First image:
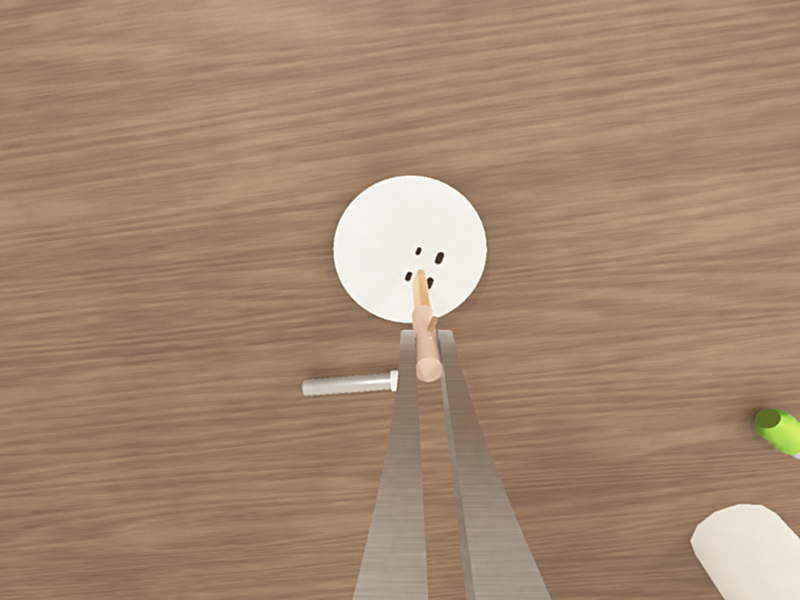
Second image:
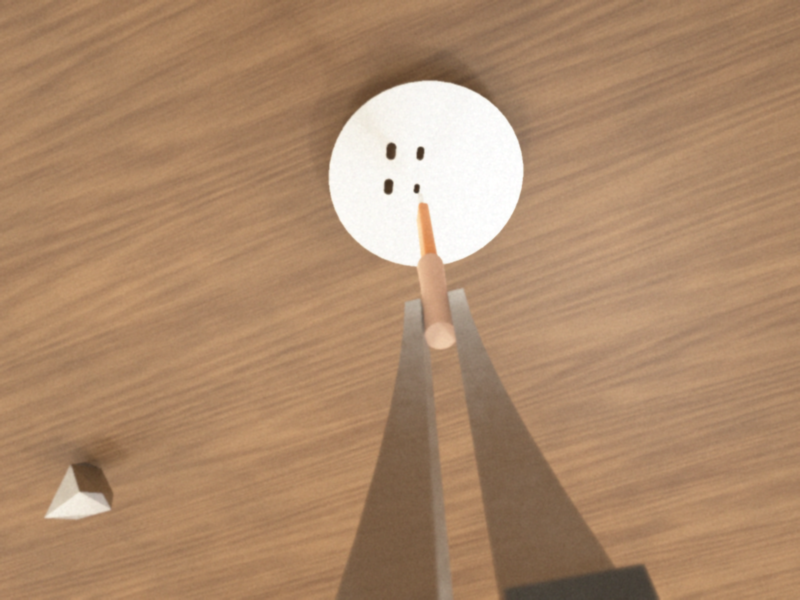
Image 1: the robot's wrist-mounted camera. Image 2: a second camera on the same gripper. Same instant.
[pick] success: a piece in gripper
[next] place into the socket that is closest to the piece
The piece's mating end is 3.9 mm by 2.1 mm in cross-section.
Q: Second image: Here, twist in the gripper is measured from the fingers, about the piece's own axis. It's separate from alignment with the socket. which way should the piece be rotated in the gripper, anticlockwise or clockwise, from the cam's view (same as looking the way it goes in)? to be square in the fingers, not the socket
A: anticlockwise
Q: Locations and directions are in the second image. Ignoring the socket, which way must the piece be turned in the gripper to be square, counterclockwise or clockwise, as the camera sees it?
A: It must be turned counterclockwise in the gripper.
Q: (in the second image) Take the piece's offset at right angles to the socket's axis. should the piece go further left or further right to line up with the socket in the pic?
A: further left
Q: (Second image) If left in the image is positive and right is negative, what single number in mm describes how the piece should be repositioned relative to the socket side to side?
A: +0.7 mm
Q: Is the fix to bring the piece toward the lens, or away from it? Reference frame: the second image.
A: Away from the lens, 2.8 mm.
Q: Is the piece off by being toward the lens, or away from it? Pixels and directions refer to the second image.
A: Toward the lens, 2.8 mm.
